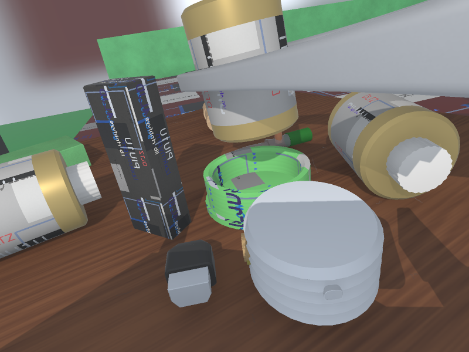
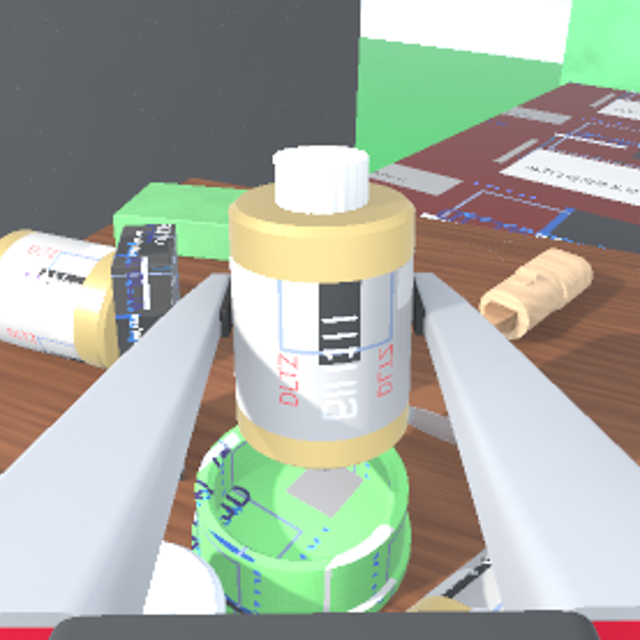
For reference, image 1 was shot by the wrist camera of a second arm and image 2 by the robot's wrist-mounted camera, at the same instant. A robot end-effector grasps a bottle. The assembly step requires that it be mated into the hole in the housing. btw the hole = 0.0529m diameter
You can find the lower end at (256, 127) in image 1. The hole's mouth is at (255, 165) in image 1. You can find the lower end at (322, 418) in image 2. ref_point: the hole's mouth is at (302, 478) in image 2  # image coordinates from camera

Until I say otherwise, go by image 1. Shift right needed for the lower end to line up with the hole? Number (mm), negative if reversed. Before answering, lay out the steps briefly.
Lower end at (256, 127), hole at (255, 165)
Gap along the axis ≈ 21.7 mm
Pushed straight in, it lands at (259, 162)
Its miss has a component of 4.7 px right
Scale that way ≈ 1.67 px/mm
Offset = 4.7 / 1.67 = 2.8 mm
So: -2.8

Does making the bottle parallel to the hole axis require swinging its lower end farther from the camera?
Yes

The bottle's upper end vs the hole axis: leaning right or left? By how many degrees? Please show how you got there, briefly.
Lower end at (256, 127)
50 mm back along its center line: (235, 33)
If it were straight, that would be at (245, 31)
The difference has a component of 9.7 px left
At about 2.0 px/mm, that's 9.7 / 2.0 = 4.8 mm
Its upper end leans asin(4.8 / 50) = 6° that way, so its lower end points right
So: Left, 6 deg

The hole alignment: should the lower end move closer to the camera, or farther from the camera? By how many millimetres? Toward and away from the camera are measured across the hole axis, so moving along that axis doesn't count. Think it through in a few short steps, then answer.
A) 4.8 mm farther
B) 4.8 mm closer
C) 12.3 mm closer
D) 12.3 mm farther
Image 1: lower end at (256, 127), hole at (255, 165)
Image 2: lower end at (322, 418), hole at (302, 478)
Let g be the gap along the axis, d the offset away from image 1's camera, and s the offset to the right in image 1
s ≈ 2.8 mm
In image 1 it looks 21.7 mm out along the axis: 0.91 g + 0.42 d = 21.7
In image 2 it looks 5.5 mm across the axis (right is positive): 0.81 d + 0.59 s = 5.5
Solving: g = 21.7 mm, d = 4.8 mm
So: B
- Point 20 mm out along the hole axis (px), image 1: (251, 133)
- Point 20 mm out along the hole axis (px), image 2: (303, 423)
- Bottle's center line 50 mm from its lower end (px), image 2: (322, 254)
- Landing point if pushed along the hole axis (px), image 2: (321, 477)

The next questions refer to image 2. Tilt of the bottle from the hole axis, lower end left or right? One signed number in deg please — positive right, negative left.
2
